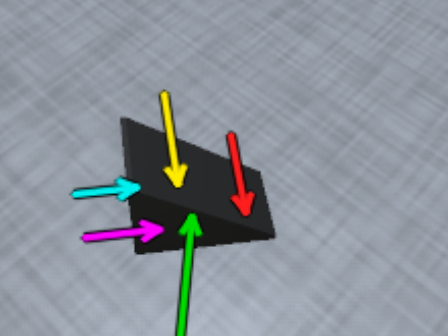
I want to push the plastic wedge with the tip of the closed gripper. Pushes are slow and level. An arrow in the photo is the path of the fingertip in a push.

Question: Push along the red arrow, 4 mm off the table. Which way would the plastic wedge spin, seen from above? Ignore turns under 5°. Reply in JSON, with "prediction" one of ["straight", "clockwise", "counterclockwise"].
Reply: {"prediction": "clockwise"}

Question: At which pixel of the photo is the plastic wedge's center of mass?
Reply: [180, 194]

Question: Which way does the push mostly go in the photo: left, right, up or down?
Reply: down

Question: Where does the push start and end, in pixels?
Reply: From [231, 135] to [245, 212]
